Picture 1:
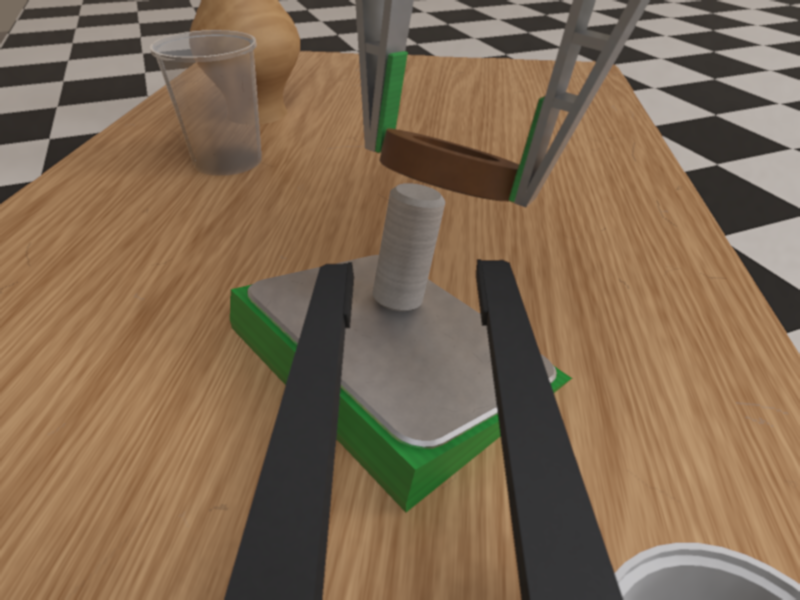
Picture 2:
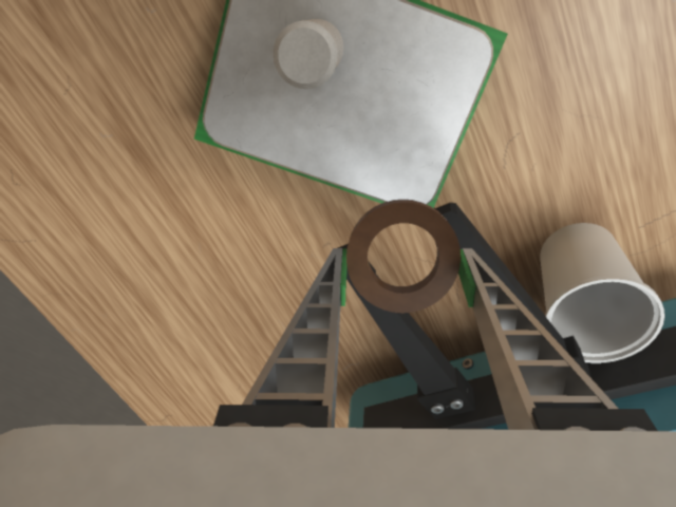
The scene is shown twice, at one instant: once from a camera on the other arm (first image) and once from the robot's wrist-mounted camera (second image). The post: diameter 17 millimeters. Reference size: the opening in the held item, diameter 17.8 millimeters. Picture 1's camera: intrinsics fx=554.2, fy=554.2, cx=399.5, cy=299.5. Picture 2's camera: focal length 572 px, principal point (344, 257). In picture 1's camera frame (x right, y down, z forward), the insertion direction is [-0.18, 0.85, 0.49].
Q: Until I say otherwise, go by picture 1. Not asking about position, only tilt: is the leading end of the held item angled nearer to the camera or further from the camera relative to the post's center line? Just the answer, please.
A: nearer

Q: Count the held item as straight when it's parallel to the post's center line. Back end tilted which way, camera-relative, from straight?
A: Away from the camera.

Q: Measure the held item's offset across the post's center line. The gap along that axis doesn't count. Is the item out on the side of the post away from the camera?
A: No

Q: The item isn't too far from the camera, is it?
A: No, it isn't.

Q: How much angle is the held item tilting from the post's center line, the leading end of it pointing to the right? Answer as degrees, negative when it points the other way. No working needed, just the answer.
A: -4

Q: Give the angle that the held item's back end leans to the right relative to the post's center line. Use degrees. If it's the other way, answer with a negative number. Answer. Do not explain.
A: +4

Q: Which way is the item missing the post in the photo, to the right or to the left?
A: It's missing it to the right.

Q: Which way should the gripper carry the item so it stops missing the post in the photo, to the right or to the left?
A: It should carry it to the left.

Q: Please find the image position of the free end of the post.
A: (418, 191)

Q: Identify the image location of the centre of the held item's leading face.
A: (447, 179)

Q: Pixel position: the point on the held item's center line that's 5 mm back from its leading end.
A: (454, 154)

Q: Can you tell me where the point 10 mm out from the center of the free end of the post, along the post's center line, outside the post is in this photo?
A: (425, 159)

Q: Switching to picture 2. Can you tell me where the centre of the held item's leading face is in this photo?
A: (402, 253)

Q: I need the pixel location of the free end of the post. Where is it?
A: (304, 56)

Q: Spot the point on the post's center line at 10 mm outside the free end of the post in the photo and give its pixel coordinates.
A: (299, 59)

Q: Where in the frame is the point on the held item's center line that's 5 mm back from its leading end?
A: (403, 257)

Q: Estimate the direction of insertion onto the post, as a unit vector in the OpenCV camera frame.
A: [0.05, -0.40, 0.92]

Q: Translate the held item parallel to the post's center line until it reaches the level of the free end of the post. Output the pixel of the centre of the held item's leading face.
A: (398, 224)

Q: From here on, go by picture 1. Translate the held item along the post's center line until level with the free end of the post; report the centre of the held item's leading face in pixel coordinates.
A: (426, 273)
